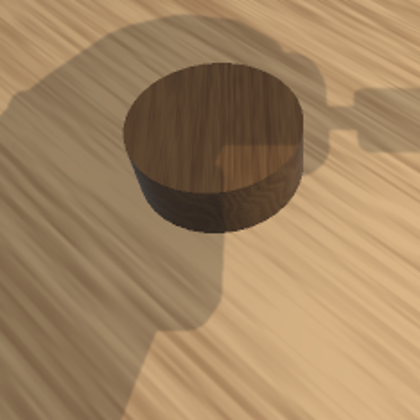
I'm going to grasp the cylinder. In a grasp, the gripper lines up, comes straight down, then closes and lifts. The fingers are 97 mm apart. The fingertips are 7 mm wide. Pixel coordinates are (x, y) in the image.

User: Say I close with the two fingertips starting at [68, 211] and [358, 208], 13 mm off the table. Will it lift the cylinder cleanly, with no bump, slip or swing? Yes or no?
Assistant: No
